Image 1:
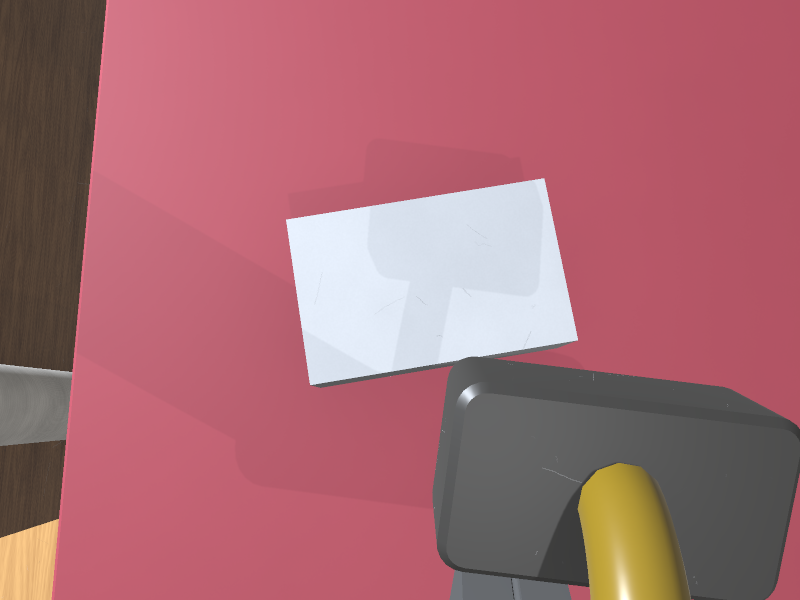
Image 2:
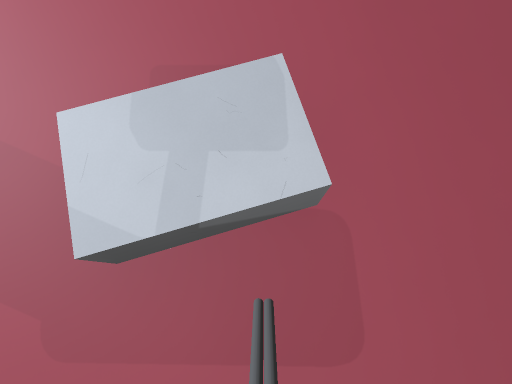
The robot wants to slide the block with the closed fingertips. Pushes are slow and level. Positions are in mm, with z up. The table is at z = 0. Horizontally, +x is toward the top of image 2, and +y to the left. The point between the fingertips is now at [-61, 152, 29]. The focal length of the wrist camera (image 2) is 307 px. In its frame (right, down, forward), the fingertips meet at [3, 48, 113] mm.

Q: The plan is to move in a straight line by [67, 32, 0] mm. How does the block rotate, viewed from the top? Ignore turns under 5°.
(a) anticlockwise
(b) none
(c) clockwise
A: b

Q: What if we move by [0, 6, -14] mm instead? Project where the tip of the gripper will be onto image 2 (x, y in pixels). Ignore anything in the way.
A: [248, 318]
